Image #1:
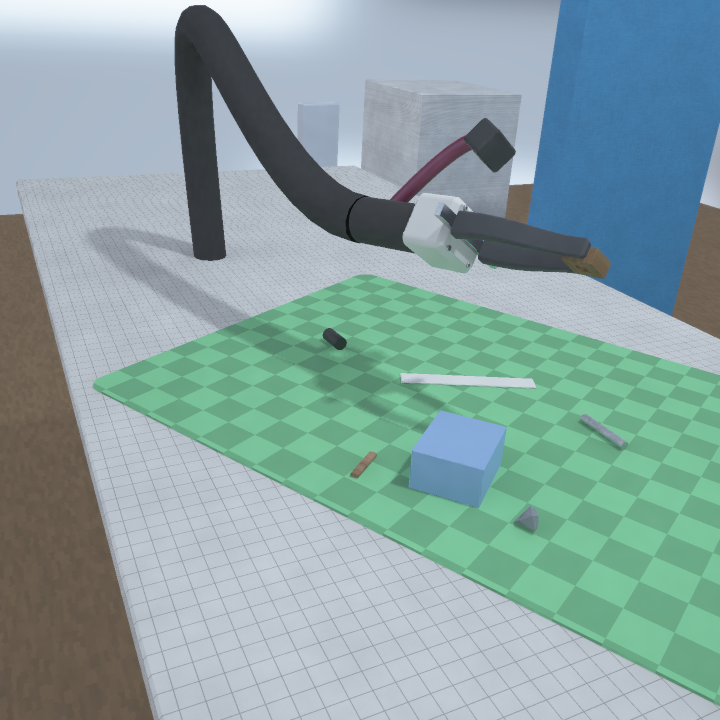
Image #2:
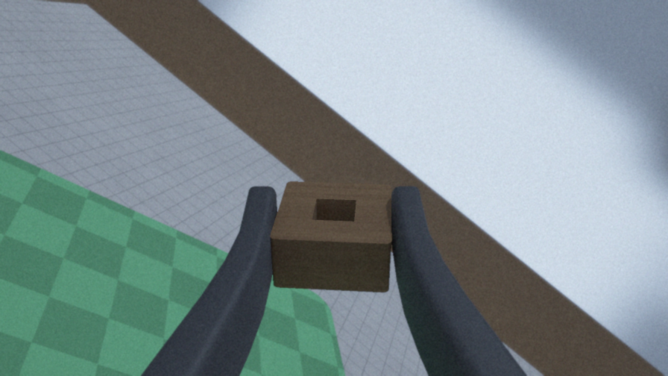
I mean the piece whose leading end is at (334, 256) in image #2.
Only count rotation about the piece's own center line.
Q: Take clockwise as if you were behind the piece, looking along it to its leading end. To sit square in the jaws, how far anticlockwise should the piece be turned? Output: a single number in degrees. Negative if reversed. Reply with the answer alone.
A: 5
